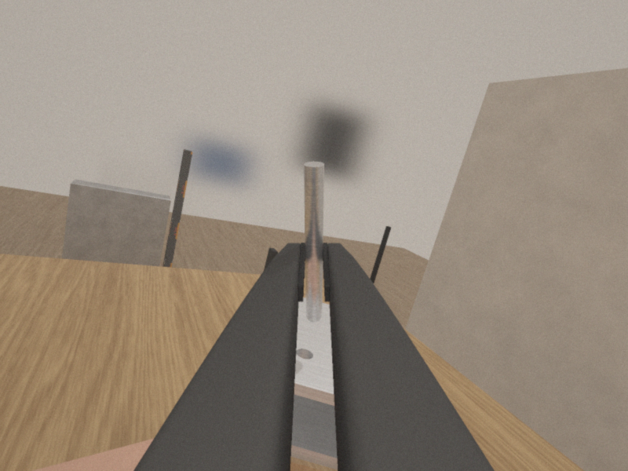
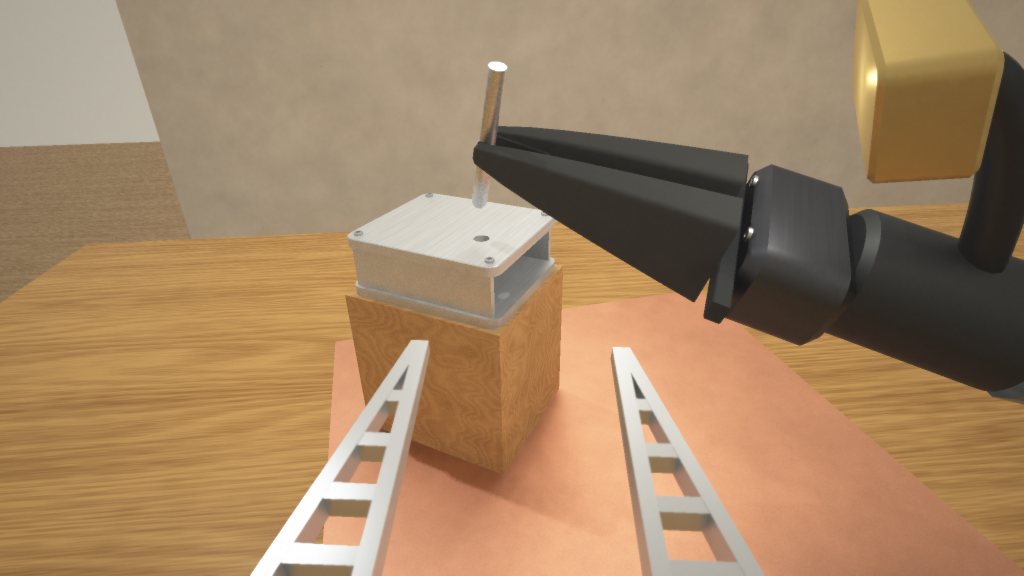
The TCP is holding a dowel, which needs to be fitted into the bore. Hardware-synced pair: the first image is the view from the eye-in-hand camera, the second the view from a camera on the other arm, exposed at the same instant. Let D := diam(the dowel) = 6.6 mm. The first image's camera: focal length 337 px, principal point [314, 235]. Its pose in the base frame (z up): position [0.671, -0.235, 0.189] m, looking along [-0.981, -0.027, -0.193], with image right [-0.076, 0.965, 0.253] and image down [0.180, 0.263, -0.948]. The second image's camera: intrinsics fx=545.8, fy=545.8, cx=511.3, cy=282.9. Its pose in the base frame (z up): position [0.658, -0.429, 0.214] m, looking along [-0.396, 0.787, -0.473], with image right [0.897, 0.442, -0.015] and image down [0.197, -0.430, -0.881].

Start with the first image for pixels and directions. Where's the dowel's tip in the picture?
[314, 320]
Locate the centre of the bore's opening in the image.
[304, 353]
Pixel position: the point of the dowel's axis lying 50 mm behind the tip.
[314, 208]
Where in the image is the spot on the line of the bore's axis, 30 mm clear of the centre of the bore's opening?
[323, 288]
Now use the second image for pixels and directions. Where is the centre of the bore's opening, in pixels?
[481, 238]
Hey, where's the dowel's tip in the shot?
[478, 206]
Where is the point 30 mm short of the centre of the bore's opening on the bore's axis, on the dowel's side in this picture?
[478, 174]
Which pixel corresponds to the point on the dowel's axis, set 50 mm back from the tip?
[492, 105]
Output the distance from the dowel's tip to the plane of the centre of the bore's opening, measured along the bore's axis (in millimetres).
15.2 mm
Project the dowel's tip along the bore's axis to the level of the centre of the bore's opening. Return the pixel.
[480, 238]
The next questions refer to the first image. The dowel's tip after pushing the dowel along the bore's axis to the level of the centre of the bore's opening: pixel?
[304, 352]
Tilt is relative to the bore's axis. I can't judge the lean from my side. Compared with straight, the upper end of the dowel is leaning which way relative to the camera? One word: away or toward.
toward
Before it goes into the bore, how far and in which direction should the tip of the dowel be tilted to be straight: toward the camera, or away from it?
18° toward the camera
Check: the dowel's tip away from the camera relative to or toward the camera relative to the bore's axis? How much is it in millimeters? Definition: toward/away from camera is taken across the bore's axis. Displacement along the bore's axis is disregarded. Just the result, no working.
Away, 0.8 mm
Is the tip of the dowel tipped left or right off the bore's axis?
Right
